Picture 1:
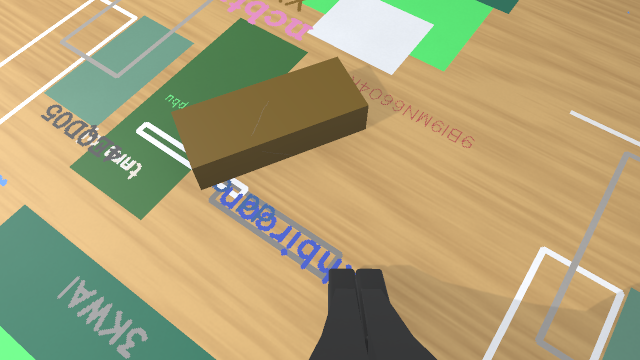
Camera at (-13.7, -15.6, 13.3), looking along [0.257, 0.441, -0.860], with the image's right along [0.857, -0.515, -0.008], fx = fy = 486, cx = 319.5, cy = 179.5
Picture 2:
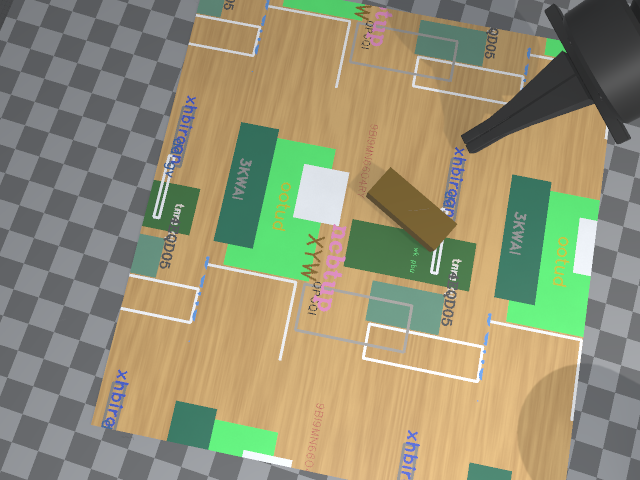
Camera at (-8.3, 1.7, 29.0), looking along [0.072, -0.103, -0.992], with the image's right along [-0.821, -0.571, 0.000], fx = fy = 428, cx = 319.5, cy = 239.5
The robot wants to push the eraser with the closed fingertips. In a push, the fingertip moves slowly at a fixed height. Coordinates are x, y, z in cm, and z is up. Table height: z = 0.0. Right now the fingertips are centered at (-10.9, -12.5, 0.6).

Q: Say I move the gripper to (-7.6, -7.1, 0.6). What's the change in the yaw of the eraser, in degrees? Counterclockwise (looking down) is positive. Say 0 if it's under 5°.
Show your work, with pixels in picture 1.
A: The push goes from (354, 288) to (348, 104).
In picture 1, it goes mostly up.
The center of mass is at (271, 120).
The push's line passes right of the center of mass.
Pushing up, right of the center of mass, turns it counterclockwise.
Answer: 22

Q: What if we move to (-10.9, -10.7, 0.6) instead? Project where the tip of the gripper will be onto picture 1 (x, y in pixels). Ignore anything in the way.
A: (321, 237)
